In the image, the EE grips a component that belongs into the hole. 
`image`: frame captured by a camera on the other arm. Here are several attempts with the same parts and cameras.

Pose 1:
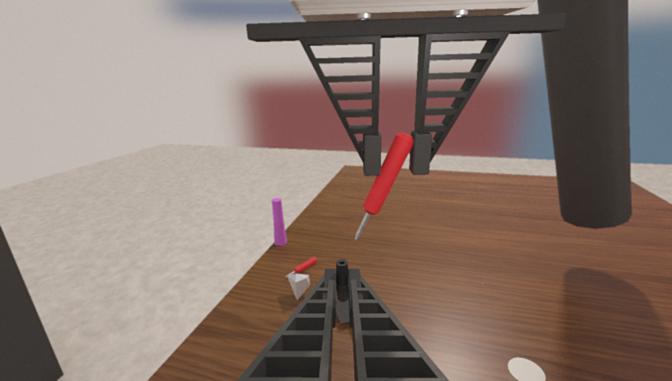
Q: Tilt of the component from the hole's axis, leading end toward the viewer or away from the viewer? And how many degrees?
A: 3.1° toward

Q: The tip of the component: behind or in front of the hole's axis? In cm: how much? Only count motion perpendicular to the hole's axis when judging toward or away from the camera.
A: 0.3 cm in front

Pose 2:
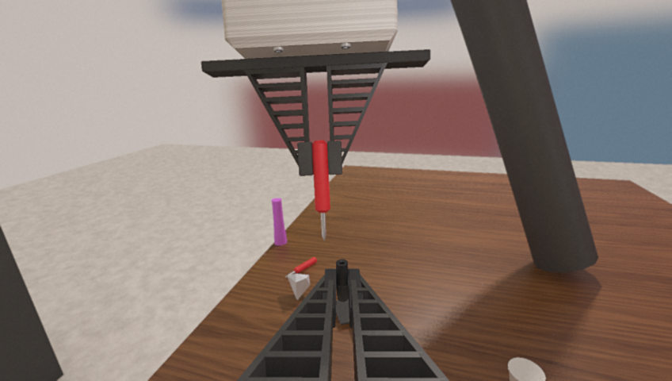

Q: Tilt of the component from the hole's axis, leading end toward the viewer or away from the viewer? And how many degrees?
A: 14.5° toward

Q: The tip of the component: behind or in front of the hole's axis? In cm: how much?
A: 2.0 cm behind

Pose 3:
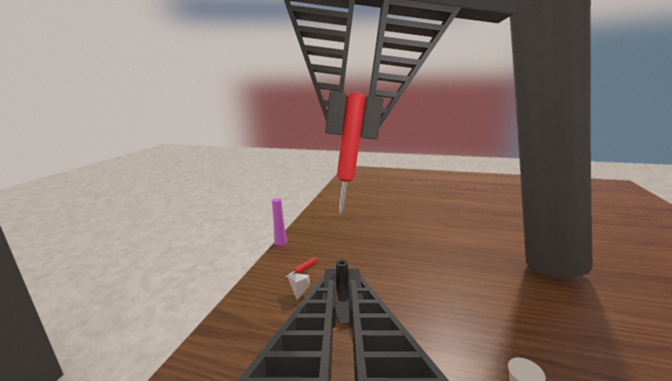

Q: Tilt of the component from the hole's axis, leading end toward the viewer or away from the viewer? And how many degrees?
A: 8.6° toward

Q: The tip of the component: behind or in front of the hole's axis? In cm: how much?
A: 0.1 cm in front

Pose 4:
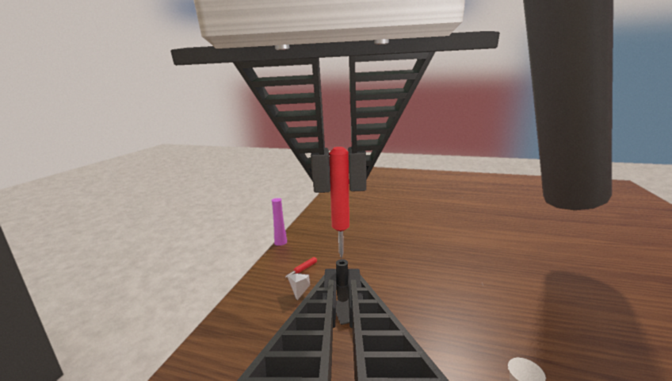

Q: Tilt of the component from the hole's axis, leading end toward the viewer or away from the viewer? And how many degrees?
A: 0.0°

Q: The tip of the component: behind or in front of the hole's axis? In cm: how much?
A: 0.4 cm in front

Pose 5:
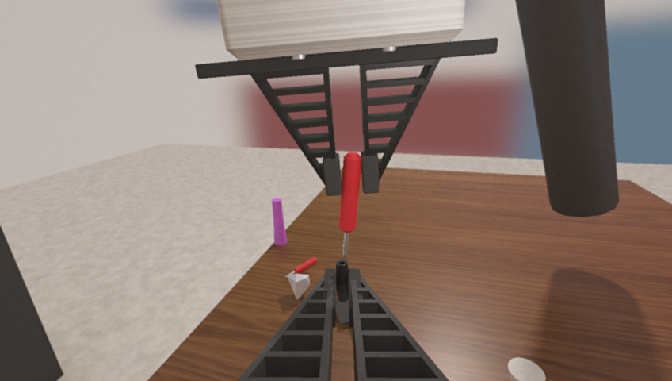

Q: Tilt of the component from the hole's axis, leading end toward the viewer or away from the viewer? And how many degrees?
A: 0.2° away

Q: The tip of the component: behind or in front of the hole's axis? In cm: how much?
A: 0.3 cm behind

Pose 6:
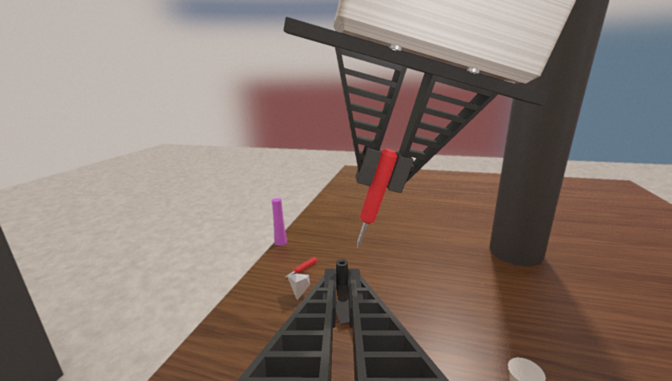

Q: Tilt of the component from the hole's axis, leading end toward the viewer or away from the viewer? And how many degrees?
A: 0.5° away

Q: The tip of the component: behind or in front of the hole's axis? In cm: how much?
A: 1.3 cm behind

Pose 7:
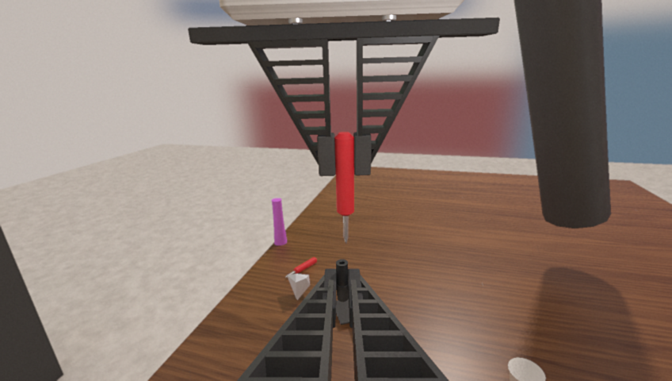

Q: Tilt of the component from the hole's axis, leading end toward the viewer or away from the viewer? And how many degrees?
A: 0.9° away

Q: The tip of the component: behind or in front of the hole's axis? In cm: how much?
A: 0.1 cm behind

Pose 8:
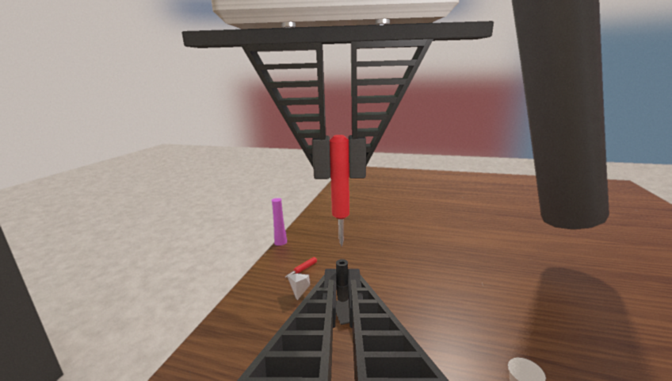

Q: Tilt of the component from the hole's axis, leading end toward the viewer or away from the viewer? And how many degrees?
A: 0.0°

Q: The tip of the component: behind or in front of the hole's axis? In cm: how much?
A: 0.0 cm
